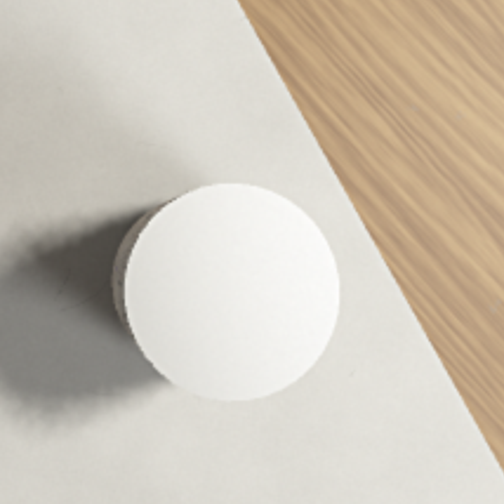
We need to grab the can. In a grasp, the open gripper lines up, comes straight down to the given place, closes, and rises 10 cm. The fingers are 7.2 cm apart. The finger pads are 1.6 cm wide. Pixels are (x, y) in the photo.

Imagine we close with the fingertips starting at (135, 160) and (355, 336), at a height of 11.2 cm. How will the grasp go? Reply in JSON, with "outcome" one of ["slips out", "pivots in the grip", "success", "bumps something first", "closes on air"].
{"outcome": "success"}
